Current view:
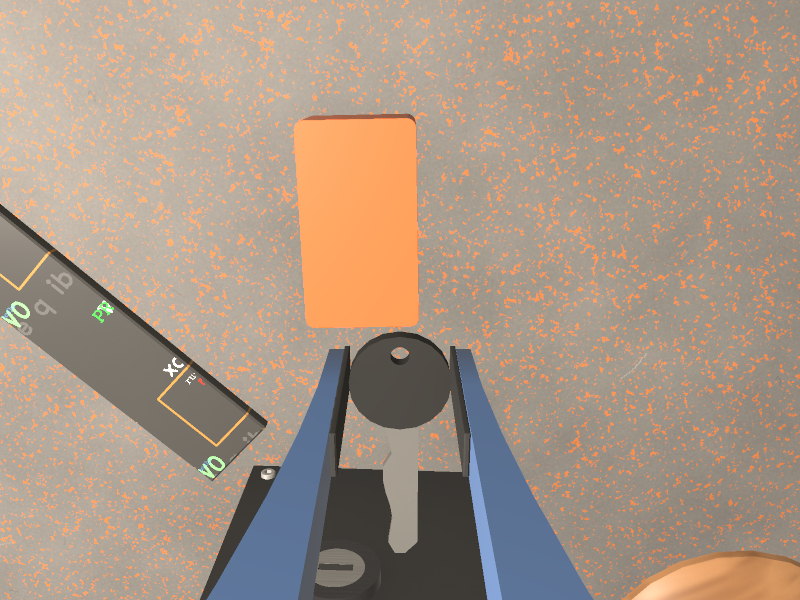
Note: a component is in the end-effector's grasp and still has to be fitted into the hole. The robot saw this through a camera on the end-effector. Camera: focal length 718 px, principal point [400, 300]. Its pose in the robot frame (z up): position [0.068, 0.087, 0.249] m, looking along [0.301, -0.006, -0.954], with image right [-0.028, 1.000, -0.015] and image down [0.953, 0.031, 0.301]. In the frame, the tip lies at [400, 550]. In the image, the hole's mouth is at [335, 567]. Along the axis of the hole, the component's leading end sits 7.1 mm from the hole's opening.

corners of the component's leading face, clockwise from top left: [394, 547], [405, 547], [405, 552], [394, 552]
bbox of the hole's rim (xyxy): [317, 563, 353, 570]
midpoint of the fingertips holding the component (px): [400, 363]
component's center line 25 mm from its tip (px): [400, 456]
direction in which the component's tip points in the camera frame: [0.00, 0.94, 0.35]
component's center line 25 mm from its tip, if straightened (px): [403, 454]
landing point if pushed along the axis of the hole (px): [399, 575]
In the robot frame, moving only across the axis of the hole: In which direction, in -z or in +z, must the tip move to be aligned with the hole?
-z
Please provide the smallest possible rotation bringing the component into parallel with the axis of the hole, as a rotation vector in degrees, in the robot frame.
[0, -3, -2]
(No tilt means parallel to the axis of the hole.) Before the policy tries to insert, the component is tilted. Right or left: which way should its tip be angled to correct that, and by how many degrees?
Left, 2 degrees
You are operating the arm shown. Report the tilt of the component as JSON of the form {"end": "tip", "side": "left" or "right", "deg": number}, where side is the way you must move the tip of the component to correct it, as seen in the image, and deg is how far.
{"end": "tip", "side": "left", "deg": 2}
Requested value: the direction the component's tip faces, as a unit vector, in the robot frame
[1.00, 0.03, -0.05]
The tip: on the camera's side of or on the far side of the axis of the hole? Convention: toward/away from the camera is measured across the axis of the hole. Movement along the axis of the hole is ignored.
camera's side
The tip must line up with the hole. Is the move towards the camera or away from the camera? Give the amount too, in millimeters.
away, 3.0 mm
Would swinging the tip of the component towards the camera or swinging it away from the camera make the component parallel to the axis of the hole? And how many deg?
towards, 3°
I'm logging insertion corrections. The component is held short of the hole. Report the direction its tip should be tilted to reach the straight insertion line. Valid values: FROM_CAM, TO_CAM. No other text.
TO_CAM
